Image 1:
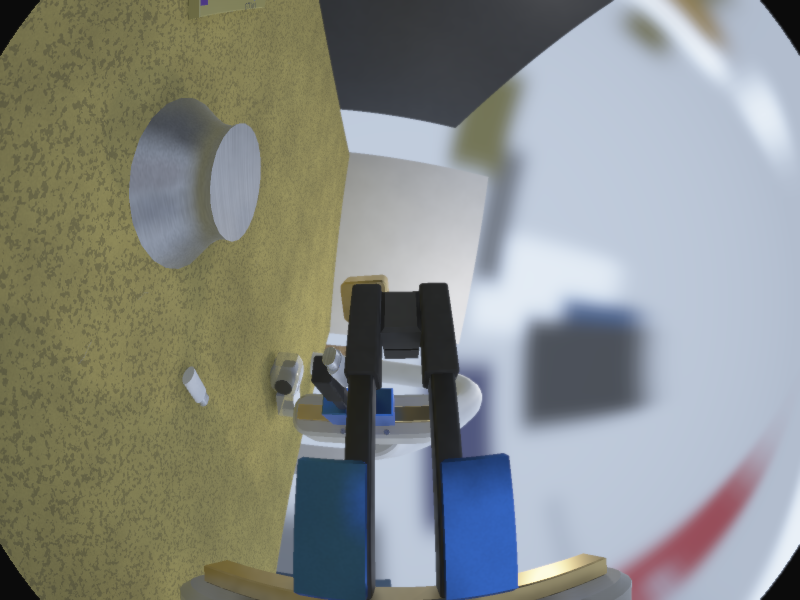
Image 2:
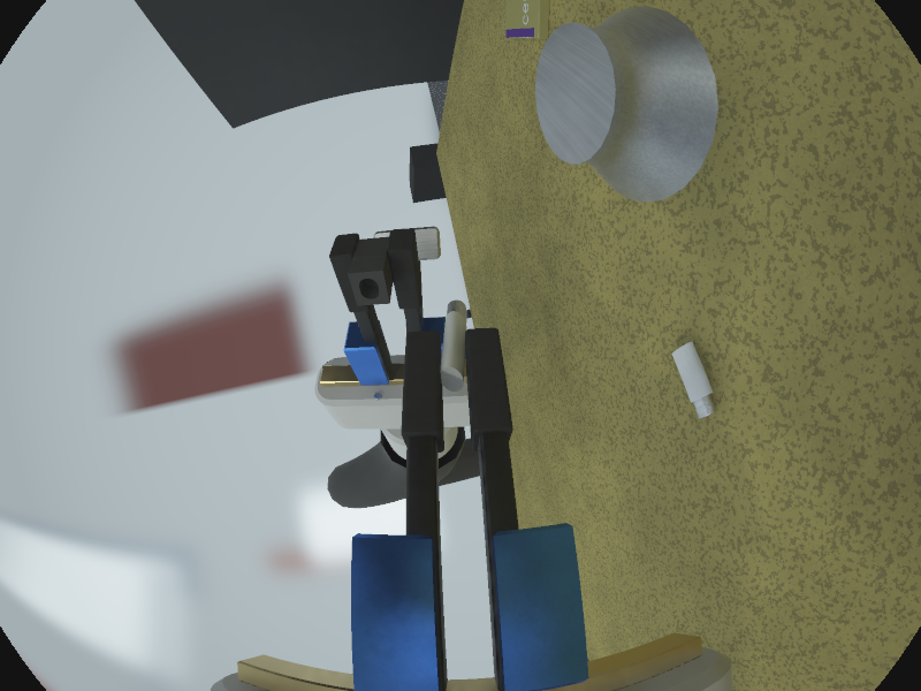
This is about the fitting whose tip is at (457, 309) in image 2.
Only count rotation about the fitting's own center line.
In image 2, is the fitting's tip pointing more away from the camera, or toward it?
away
